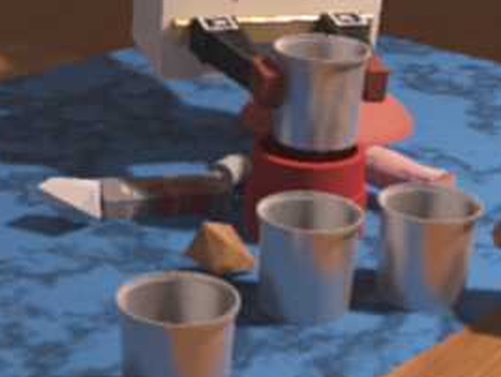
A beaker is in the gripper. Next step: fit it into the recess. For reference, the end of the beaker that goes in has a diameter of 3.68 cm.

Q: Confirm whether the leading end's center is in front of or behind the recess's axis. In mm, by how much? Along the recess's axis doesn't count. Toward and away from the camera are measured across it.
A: Hard to tell from this view: somewhere between 8.0 mm in front and 3.0 mm behind. I'd look again from closer, or from another side.
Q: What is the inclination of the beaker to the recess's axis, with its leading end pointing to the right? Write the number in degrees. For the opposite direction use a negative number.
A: 0
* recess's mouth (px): (308, 146)
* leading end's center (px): (314, 136)
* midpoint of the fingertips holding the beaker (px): (325, 89)
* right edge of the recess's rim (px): (358, 150)
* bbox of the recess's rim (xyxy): [259, 130, 358, 163]
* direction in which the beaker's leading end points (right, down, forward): [-0.04, 0.89, 0.45]
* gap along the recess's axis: 4.5 mm
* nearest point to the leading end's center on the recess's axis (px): (309, 137)
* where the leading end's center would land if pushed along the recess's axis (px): (313, 146)
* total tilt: 0°
